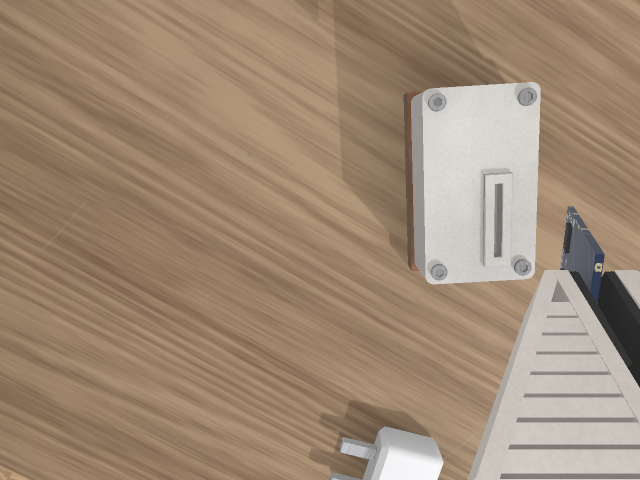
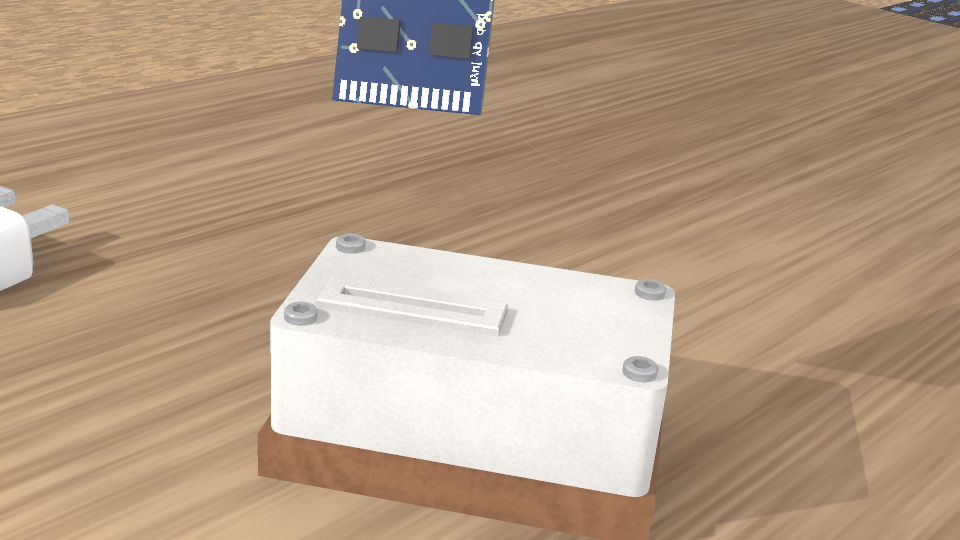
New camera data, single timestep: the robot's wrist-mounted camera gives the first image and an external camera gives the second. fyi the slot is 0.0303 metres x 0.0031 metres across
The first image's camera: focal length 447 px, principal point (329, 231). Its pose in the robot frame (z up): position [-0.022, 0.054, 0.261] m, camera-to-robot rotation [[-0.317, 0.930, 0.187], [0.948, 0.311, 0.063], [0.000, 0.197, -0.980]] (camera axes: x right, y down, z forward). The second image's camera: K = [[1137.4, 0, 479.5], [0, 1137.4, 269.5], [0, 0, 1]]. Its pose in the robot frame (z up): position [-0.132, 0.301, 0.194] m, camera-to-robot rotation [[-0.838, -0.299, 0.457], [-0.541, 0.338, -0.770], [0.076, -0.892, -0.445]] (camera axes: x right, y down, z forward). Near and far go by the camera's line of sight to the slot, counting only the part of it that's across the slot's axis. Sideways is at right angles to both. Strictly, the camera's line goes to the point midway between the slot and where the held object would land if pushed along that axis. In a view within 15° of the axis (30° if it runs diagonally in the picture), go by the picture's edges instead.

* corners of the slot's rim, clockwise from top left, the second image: (345, 286), (485, 309), (483, 315), (340, 293)
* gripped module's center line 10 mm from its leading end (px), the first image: (568, 260)
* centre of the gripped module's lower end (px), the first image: (564, 251)

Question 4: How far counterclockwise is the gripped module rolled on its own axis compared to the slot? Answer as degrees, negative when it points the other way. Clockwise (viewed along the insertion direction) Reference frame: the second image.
-3

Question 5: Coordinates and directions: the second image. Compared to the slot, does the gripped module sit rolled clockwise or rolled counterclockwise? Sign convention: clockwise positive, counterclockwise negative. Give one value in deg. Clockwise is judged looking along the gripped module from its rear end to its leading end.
3
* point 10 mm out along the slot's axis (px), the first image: (508, 225)
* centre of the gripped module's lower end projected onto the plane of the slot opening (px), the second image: (396, 309)
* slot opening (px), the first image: (498, 220)
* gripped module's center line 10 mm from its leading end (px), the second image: (411, 54)
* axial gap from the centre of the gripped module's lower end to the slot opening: 43 mm

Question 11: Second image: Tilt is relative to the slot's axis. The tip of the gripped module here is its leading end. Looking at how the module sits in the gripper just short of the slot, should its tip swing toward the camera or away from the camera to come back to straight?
Its tip should swing 22° away from the camera.

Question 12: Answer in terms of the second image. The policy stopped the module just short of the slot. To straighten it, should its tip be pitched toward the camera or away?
Its tip should be pitched away from the camera.

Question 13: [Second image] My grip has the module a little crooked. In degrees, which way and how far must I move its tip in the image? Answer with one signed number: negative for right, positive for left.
-3°
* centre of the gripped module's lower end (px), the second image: (406, 108)

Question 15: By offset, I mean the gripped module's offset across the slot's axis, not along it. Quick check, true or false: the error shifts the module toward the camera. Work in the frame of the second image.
True

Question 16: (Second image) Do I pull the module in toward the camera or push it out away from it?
Push it out away from the camera, 4 mm.
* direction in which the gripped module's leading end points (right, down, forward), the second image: [-0.11, 0.99, 0.08]

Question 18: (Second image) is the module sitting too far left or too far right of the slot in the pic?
too far left
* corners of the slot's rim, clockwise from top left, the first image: (495, 184), (502, 183), (501, 256), (494, 257)
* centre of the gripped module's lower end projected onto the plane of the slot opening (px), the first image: (510, 225)
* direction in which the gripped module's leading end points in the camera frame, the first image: [0.37, -0.23, 0.90]
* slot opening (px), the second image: (413, 301)
